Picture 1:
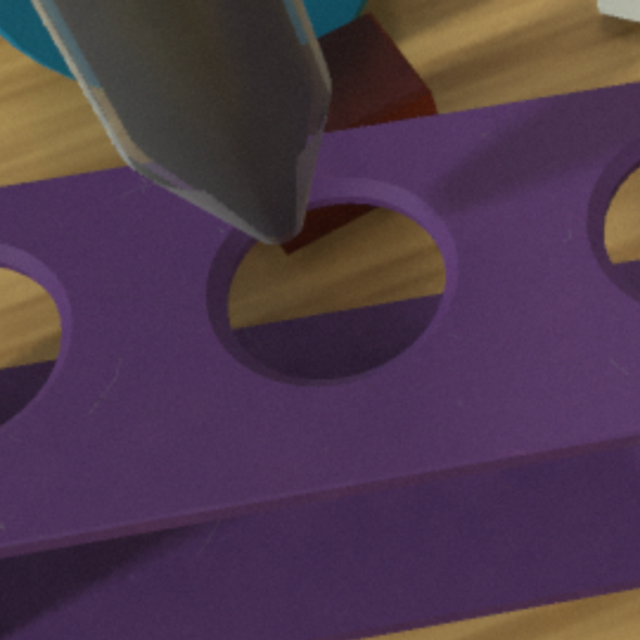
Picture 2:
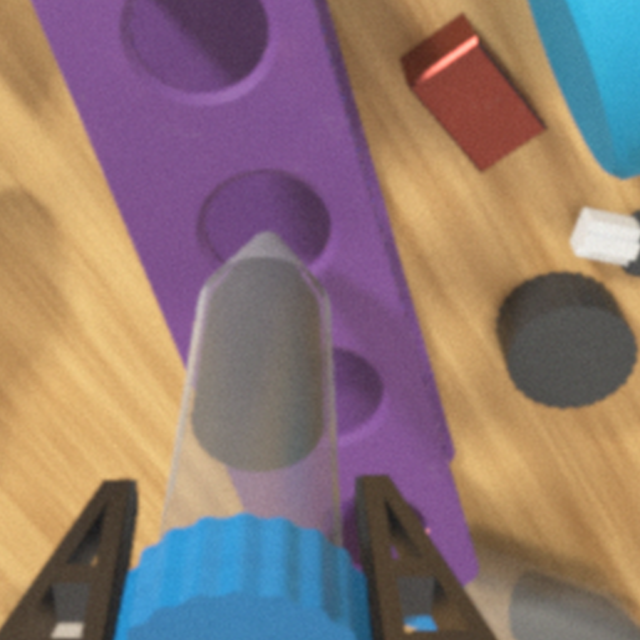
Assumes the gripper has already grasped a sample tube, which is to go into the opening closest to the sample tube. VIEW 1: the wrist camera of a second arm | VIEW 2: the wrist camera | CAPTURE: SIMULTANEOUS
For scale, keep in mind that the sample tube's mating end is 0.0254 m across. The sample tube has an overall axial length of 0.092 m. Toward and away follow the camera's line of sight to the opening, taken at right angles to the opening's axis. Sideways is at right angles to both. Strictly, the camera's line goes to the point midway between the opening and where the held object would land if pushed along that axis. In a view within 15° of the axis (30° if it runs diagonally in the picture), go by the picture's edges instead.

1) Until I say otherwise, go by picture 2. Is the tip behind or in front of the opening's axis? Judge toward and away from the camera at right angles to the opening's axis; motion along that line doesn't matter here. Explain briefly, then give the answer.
Picture 2: tip at (268, 244), opening at (268, 232)
Picture 1: tip at (278, 223), opening at (332, 278)
Let g be the gap along the axis, d the offset away from picture 2's camera, and s the offset to the right in picture 2
s ≈ 0.1 mm
In picture 2 it looks 2.5 mm out along the axis: 0.55 g + 0.84 d = 2.5
In picture 1 it looks 8.7 mm out along the axis: 0.62 g - 0.44 d + 0.65 s = 8.7
Solving: g = 11.0 mm, d = -4.2 mm
Answer: In front
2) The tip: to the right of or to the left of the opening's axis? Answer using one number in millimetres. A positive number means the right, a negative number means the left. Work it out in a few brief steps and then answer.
Tip at (268, 244), opening at (268, 232)
Gap along the axis ≈ 10.9 mm
Pushed straight in, it lands at (269, 216)
Its miss has a component of 0.6 px to the right
Scale that way ≈ 4.4 px/mm
Offset = 0.6 / 4.4 = 0.1 mm
Answer: 0.1
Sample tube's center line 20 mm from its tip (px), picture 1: (227, 117)
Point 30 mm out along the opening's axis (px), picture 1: (264, 127)
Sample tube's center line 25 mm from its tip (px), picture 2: (263, 319)
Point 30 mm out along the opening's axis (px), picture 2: (263, 317)
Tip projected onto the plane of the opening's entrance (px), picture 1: (301, 274)
